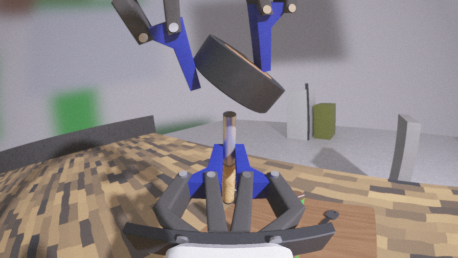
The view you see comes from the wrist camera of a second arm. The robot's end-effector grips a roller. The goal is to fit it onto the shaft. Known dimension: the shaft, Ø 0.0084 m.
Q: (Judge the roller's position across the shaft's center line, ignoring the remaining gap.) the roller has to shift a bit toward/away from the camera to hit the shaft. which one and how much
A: toward, 10.9 mm

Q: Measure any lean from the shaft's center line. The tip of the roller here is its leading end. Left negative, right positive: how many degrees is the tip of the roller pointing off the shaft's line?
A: -35°

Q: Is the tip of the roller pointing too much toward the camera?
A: Yes
